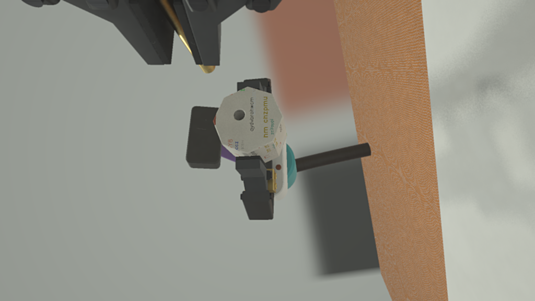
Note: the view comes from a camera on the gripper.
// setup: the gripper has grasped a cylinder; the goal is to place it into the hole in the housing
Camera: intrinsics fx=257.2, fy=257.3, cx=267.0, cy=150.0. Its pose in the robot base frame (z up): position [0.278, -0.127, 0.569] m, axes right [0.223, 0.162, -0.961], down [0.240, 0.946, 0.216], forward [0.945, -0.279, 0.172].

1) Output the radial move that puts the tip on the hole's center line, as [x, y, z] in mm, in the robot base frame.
[0.0, 0.2, -0.5]
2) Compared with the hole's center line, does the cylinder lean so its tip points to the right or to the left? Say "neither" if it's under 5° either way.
neither
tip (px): [208, 67]
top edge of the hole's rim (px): [239, 109]
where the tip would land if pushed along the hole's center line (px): [238, 114]
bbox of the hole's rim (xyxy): [233, 109, 244, 120]
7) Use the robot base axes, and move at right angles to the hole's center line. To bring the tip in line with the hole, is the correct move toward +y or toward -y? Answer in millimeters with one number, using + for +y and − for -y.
0
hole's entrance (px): [239, 114]
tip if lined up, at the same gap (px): [209, 67]
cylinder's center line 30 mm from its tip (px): [174, 13]
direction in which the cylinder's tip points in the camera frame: [0.14, 0.26, 0.96]
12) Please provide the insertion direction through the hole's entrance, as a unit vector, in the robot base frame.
[1.00, 0.00, 0.09]
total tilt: 0°
